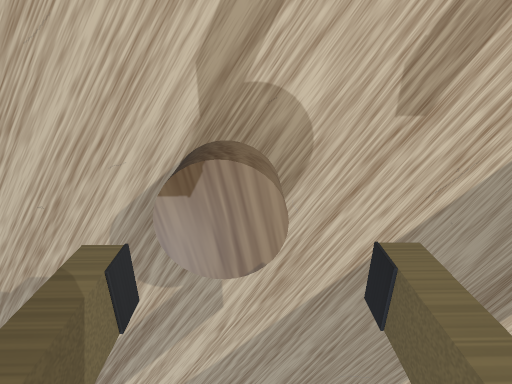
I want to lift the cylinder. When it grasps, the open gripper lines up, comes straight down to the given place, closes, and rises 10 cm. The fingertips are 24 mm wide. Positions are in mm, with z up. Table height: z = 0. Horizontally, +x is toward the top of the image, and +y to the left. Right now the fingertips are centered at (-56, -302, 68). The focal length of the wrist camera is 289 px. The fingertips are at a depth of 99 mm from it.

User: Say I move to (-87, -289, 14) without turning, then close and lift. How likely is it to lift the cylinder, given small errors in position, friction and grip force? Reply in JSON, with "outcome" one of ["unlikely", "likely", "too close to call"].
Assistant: {"outcome": "unlikely"}

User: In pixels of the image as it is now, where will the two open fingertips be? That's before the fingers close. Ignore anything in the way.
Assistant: (156, 255) and (300, 254)

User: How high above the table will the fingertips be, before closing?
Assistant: 14 mm

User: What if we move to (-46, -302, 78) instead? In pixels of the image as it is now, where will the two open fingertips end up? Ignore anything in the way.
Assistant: (117, 267) and (385, 264)

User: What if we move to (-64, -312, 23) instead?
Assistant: (191, 227) and (352, 226)
